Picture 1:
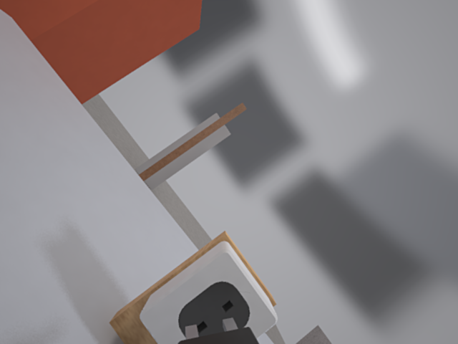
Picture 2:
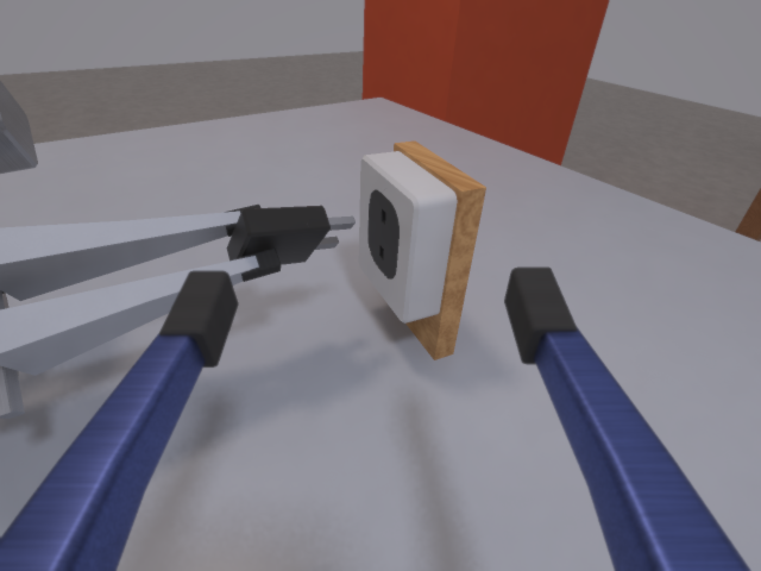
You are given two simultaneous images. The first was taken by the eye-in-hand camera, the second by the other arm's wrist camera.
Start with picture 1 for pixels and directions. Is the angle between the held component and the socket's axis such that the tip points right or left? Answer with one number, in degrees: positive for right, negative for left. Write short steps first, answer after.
Tip at x=209, y=325
10 mm back along its center line: x=212, y=336
If it were straight, that would be at x=209, y=337
The difference has a component of 3.6 px right
At about 1.84 px/mm, that's 3.6 / 1.84 = 2.0 mm
Its rear end leans asin(2.0 / 10) = 12° that way, so its tip points left
Answer: -12

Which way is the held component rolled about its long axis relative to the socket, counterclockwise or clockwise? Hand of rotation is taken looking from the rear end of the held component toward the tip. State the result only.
clockwise

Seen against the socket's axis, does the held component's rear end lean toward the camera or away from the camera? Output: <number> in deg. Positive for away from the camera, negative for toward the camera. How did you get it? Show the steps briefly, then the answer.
Tip at x=209, y=325
10 mm back along its center line: x=212, y=336
If it were straight, that would be at x=209, y=337
The difference has a component of 0.3 px toward the camera
At about 1.91 px/mm, that's 0.3 / 1.91 = 0.2 mm
Its rear end leans asin(0.2 / 10) = 1° that way, so its tip points away from the camera
Answer: -1

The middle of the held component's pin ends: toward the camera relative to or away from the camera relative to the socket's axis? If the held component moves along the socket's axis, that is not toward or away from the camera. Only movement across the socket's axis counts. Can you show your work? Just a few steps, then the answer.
Picture 1: tip at x=209, y=325, socket at x=214, y=316
Picture 2: tip at x=344, y=232, socket at x=382, y=235
Let g be the gap along the axis, d the offset away from picture 1's camera, and s the offset to the right in picture 1
s ≈ -3.0 mm
In picture 1 it looks 3.9 mm out along the axis: 0.52 g + 0.86 d + 0.01 s = 3.9
In picture 2 it looks 19.6 mm out along the axis: 0.92 g - 0.14 d - 0.37 s = 19.6
Solving: g = 19.0 mm, d = -6.9 mm
Answer: toward
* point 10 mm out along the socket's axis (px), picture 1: x=214, y=326
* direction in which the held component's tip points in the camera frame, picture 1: [-0.26, 0.06, 0.96]
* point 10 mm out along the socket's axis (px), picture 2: x=365, y=238
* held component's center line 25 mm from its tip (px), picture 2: x=300, y=236
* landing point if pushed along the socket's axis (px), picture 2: x=376, y=226
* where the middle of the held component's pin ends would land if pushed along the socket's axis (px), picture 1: x=210, y=306
